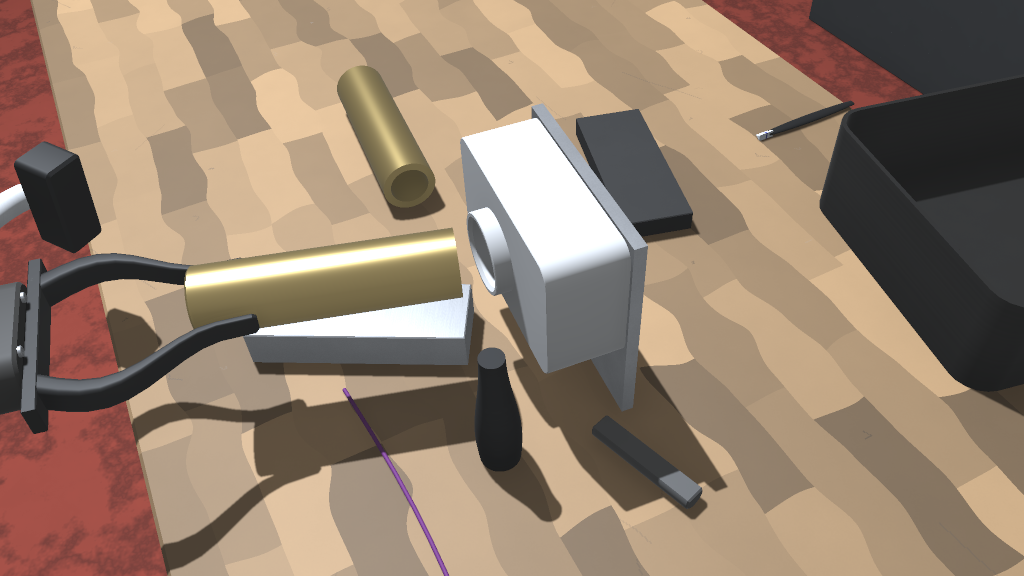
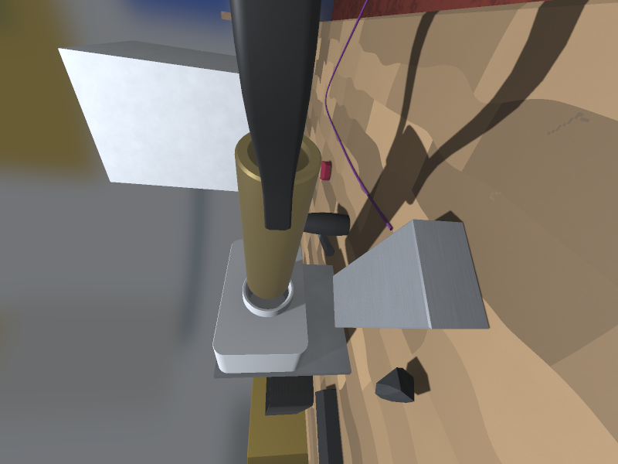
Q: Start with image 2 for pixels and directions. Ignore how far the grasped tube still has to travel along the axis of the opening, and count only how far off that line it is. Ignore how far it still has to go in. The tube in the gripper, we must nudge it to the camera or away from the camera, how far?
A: To the camera, 1.1 mm.
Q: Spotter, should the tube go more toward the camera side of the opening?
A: Yes
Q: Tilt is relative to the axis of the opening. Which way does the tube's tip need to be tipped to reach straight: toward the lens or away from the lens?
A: Toward the lens, by 11.6°.
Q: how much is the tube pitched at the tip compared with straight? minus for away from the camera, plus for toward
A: -11.6°
